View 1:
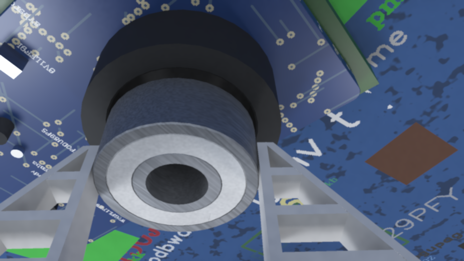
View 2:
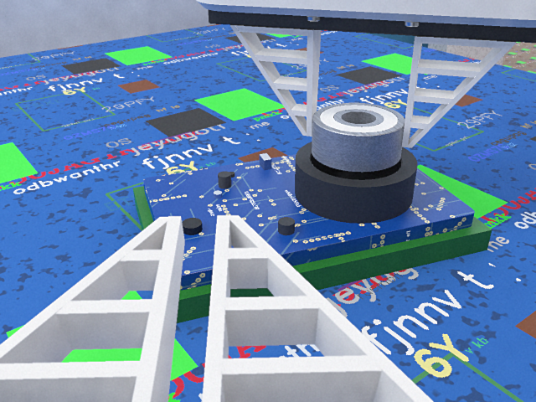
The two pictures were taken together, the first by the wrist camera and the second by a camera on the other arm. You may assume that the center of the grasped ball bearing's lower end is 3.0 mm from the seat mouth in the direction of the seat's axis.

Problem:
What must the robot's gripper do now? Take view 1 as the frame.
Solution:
It's lined up and straight, so guide it straight in.
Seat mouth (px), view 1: (182,130)
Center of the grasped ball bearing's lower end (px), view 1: (181,138)
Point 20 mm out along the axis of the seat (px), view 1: (177,192)
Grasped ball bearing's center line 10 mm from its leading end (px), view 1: (178,168)
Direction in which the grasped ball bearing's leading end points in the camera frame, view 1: [-0.02, -0.67, 0.74]
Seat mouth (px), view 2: (355,158)
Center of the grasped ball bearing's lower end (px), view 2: (355,152)
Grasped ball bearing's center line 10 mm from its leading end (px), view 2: (357,129)
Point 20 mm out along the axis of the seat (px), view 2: (359,113)
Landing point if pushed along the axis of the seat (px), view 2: (355,158)
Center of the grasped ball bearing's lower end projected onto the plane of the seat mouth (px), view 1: (182,130)
